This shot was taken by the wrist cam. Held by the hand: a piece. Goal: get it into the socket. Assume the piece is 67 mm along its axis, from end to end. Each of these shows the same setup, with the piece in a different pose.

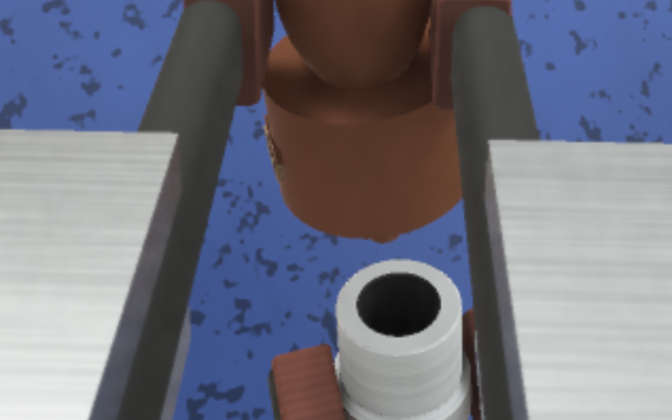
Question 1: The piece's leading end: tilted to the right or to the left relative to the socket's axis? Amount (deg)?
Right, 3.5°

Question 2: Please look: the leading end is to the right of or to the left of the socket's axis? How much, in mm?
Left, 2.0 mm

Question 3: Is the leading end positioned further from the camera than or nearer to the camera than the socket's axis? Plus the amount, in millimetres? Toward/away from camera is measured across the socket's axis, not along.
Further, 5.6 mm

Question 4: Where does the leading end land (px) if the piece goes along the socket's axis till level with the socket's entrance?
[386, 279]

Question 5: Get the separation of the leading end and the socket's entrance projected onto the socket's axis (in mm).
10.8 mm

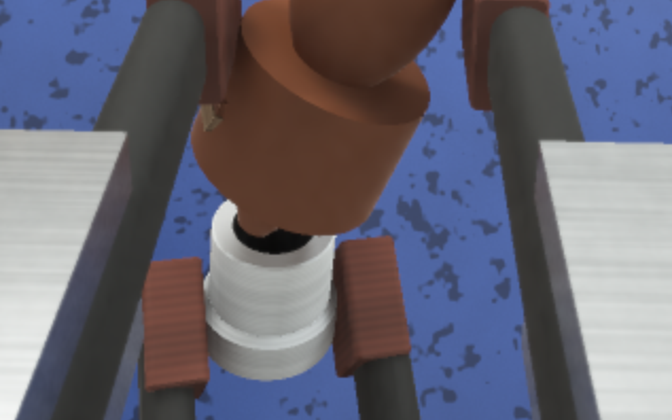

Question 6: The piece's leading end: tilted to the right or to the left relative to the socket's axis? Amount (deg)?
Left, 19.1°

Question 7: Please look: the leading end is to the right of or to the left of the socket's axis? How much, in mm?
Left, 3.4 mm

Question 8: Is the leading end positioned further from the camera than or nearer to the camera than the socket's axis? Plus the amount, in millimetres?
Nearer, 4.0 mm

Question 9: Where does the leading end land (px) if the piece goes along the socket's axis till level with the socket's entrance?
[253, 240]

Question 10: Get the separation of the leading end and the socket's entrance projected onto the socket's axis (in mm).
3.5 mm

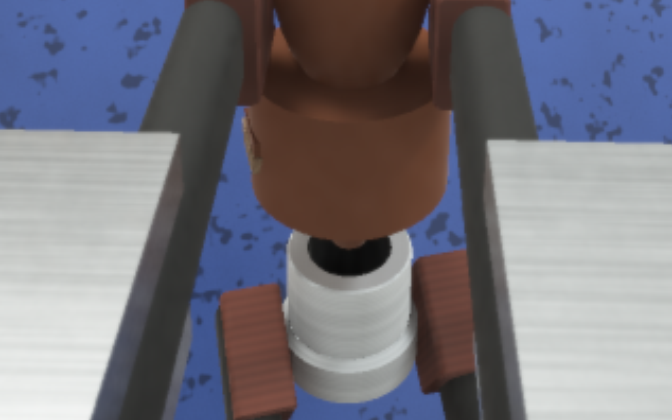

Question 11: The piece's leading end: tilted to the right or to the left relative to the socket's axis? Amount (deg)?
0.0°

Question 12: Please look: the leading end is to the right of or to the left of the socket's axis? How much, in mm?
Left, 0.1 mm

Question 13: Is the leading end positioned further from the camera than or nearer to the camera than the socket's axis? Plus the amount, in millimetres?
0.0 mm

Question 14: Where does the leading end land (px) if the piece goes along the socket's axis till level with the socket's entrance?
[348, 245]

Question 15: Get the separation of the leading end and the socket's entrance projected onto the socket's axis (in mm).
2.0 mm

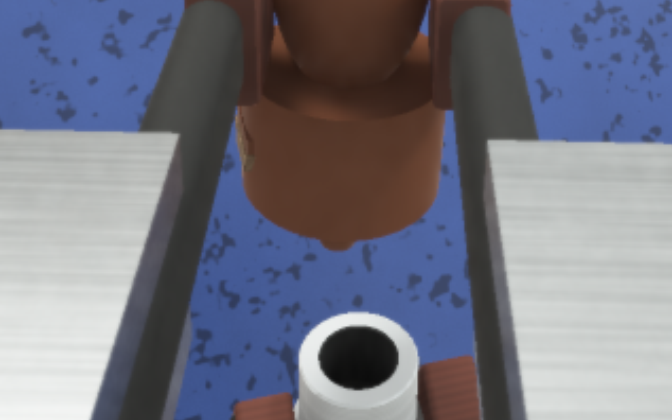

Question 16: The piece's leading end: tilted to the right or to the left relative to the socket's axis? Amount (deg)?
Left, 2.2°

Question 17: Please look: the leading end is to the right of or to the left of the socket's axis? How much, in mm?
Left, 3.9 mm

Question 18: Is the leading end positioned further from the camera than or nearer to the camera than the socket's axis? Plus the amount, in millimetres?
Further, 0.3 mm

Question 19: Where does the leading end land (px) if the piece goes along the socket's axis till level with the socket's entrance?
[337, 355]

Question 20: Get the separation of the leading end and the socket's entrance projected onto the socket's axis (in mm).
25.9 mm

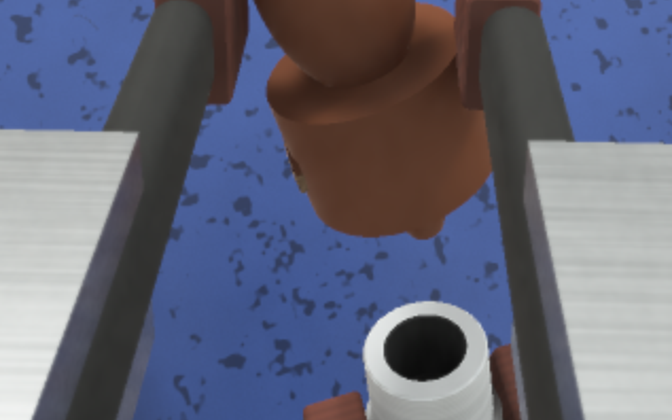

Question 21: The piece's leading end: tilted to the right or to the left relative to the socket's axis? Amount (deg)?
Right, 11.8°

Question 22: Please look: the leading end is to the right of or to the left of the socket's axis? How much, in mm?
Right, 2.8 mm

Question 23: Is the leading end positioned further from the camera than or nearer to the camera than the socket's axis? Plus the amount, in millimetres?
Further, 5.8 mm

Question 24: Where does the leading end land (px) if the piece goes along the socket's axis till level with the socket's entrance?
[437, 319]

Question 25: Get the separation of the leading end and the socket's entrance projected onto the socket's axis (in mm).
20.3 mm

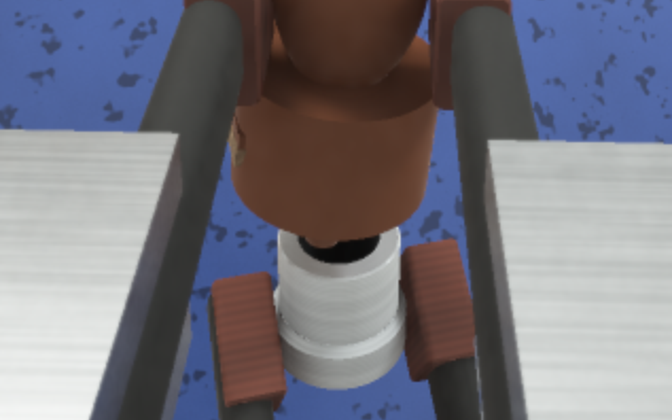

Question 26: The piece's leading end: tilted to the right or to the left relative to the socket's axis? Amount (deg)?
Left, 5.2°

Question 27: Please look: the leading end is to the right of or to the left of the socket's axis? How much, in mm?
Left, 2.9 mm

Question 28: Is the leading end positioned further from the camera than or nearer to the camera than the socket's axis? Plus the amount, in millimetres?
Nearer, 3.4 mm

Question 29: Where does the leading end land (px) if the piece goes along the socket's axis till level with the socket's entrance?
[322, 248]

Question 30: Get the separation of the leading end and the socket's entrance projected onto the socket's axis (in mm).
2.7 mm

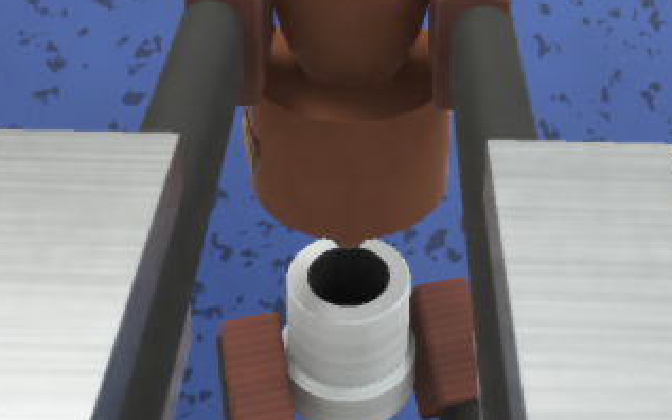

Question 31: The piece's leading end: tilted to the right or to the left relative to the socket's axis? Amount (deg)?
0.0°

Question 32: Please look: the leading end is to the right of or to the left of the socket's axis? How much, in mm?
0.0 mm

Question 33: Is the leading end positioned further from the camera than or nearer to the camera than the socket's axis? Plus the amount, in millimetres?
0.0 mm

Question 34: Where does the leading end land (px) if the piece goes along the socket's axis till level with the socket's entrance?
[348, 275]

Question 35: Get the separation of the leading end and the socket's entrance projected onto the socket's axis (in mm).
8.4 mm

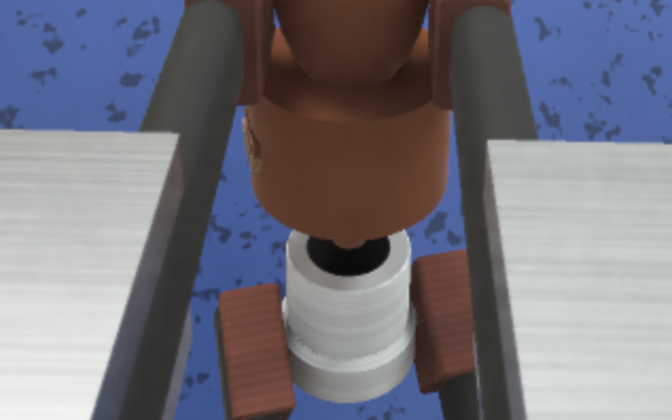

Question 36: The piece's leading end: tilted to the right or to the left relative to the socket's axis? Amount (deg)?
Right, 0.1°

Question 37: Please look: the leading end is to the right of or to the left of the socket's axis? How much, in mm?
Right, 0.1 mm

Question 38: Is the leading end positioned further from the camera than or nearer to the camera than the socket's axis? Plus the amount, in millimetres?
Nearer, 0.1 mm

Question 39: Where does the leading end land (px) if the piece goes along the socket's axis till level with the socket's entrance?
[348, 246]

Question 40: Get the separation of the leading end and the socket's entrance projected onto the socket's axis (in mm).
2.1 mm
